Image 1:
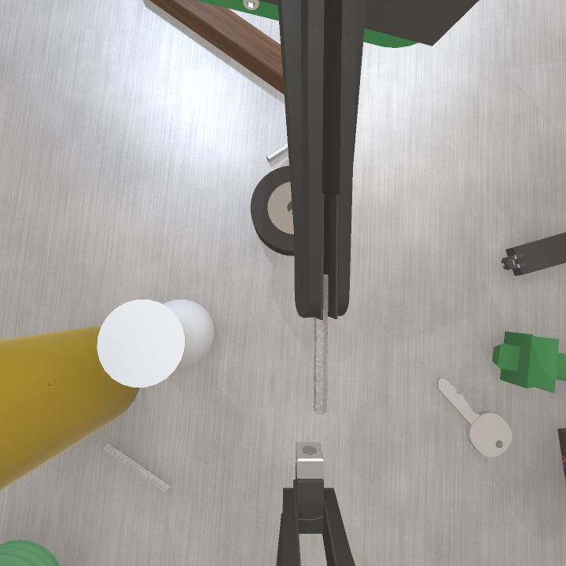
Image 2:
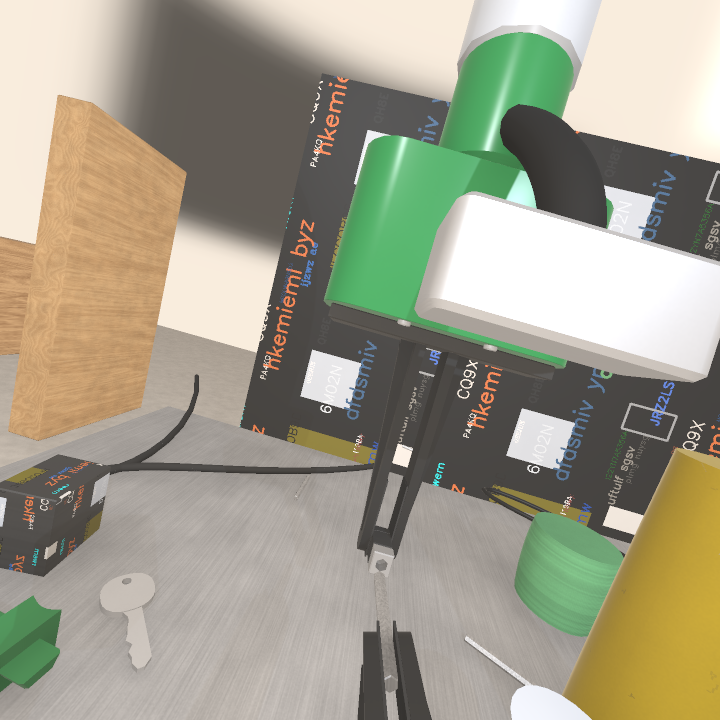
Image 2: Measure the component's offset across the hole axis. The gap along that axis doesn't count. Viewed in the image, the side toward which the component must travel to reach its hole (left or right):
Right
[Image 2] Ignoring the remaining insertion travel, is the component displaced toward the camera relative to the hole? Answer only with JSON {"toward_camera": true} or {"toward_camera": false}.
{"toward_camera": true}
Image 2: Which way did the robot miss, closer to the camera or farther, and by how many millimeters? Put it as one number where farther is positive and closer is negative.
-4 mm
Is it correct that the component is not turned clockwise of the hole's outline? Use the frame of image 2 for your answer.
Yes
